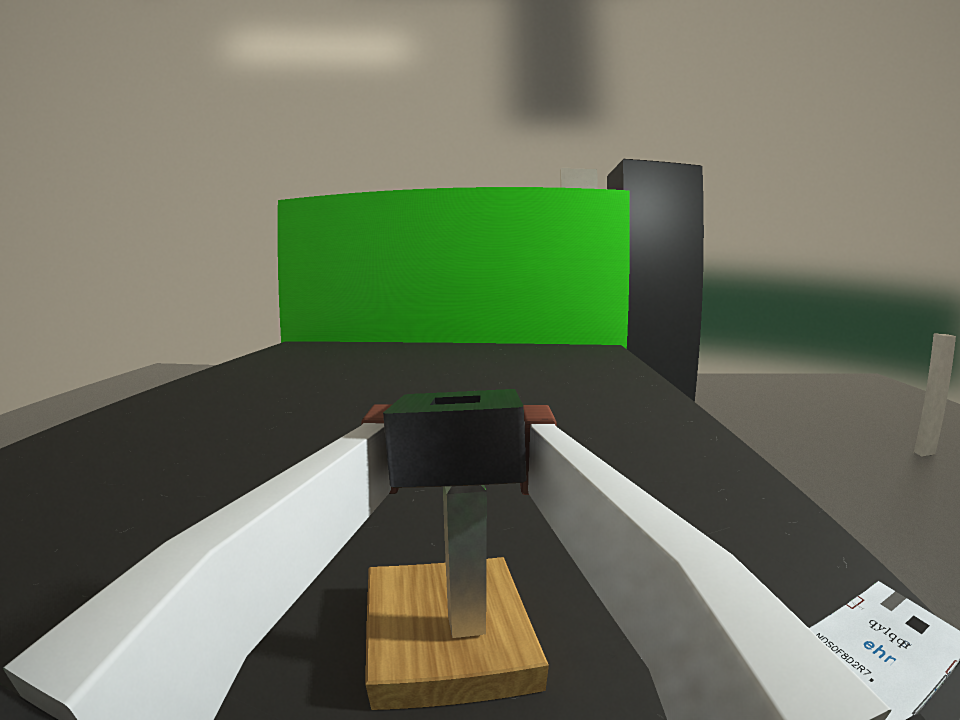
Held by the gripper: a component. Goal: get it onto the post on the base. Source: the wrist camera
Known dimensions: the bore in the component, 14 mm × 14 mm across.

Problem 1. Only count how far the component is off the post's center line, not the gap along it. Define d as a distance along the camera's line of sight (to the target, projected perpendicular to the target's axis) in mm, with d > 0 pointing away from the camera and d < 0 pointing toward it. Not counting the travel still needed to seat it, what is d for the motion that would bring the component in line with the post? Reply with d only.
11
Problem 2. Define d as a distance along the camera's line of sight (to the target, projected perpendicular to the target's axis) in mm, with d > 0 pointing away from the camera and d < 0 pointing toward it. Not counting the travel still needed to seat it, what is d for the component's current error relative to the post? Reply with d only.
-11
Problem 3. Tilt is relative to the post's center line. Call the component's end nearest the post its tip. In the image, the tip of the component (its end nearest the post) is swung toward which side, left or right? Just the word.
right
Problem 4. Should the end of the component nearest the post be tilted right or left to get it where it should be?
left
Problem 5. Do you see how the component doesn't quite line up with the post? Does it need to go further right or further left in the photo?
It needs to go further right.
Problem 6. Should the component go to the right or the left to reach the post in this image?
The right
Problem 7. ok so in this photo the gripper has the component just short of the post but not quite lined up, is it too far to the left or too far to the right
too far to the left
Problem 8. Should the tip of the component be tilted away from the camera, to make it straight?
Yes
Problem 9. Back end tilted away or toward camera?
away
